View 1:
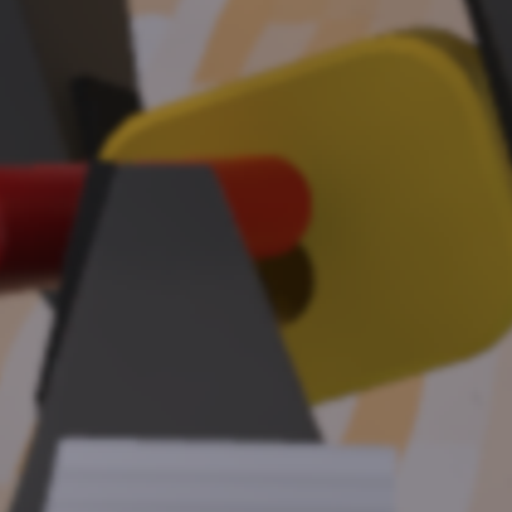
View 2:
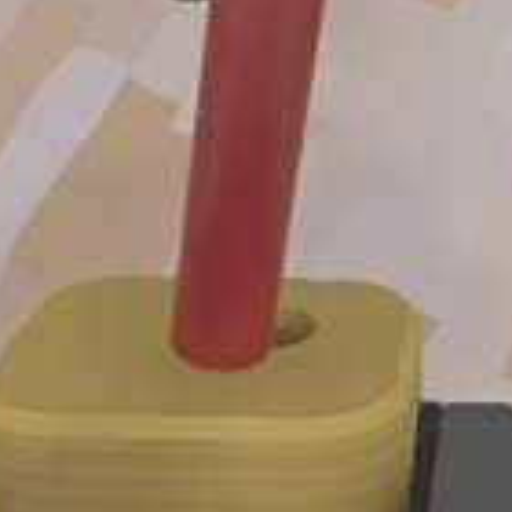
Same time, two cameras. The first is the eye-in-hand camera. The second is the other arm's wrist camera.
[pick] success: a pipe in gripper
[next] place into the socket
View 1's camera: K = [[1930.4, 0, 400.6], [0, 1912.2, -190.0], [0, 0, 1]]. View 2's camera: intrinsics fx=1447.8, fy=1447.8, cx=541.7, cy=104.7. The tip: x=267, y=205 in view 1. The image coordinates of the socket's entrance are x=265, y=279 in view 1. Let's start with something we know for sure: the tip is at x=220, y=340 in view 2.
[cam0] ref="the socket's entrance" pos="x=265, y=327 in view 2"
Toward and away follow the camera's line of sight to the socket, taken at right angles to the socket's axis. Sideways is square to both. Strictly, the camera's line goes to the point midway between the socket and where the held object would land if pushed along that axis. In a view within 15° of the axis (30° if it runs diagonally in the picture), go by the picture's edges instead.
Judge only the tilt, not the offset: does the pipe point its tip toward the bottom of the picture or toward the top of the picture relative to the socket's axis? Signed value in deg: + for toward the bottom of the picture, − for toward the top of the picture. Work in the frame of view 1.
+11
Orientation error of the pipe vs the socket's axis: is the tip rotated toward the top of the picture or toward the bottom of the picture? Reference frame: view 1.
down
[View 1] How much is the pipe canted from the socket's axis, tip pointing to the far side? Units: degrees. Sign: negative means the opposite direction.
-8
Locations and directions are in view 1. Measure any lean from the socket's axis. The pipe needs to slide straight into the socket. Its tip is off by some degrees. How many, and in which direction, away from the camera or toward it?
8 degrees, toward the camera.
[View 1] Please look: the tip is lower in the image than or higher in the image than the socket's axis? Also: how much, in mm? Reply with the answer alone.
5.7 mm higher
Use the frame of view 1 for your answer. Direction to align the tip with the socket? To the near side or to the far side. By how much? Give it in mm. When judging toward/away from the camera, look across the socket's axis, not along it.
4.3 mm to the far side
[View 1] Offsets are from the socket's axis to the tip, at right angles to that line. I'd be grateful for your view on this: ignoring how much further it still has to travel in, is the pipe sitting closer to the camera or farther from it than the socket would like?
closer
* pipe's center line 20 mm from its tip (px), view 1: x=153, y=216
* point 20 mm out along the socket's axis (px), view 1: x=200, y=322
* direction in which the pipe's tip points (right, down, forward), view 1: [0.40, 0.14, 0.90]
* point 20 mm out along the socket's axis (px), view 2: x=259, y=128
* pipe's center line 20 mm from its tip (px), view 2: x=247, y=149
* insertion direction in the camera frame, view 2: [-0.03, 0.95, 0.30]
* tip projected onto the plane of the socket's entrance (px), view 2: x=221, y=358
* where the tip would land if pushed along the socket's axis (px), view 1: x=272, y=202
